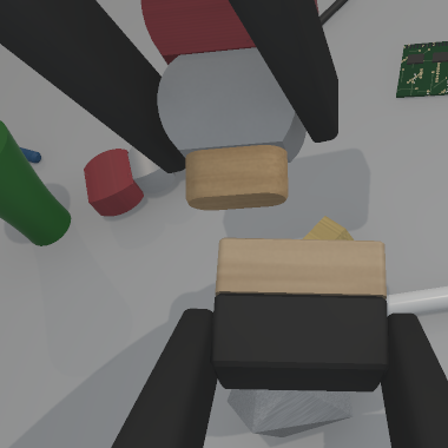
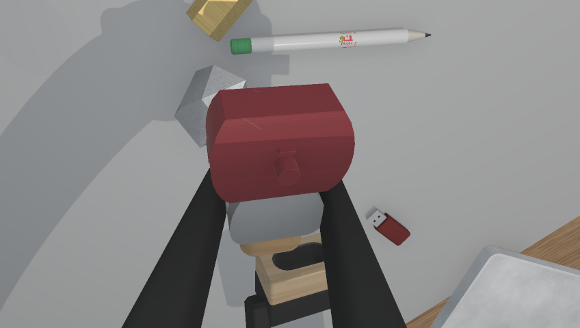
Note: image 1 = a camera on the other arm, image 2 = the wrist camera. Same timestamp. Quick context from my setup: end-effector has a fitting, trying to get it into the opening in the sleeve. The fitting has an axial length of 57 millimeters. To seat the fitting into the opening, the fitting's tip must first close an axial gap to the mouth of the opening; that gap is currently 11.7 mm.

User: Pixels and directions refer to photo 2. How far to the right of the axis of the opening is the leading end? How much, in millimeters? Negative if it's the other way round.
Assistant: -11
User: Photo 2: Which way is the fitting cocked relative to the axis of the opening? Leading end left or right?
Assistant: Left
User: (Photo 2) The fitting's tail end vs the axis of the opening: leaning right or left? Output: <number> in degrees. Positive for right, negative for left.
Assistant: 2
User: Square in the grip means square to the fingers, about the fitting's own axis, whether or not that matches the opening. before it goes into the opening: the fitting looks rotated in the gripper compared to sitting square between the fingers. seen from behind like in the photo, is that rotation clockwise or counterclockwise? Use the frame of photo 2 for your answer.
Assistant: counterclockwise
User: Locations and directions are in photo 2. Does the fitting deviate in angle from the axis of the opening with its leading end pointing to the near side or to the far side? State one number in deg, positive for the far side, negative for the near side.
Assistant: 12
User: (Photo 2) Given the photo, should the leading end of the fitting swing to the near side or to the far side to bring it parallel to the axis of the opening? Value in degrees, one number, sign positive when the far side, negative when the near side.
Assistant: -12
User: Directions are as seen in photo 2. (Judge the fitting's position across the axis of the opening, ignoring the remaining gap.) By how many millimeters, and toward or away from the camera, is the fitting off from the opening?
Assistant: 7 mm toward the camera.
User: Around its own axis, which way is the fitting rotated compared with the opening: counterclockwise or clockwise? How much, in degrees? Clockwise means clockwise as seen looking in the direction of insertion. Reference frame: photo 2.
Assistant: Clockwise, 8 deg
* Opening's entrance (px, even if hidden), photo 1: [301, 259]
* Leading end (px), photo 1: [237, 202]
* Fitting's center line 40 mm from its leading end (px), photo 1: [234, 21]
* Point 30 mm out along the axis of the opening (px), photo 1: [304, 132]
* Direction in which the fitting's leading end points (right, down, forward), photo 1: [0.04, 0.98, -0.18]
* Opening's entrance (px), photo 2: [301, 255]
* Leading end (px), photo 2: [270, 242]
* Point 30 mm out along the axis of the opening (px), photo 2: [307, 189]
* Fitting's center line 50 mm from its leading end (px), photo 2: [279, 124]
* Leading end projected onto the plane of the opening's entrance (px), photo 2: [269, 267]
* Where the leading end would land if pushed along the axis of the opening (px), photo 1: [233, 255]
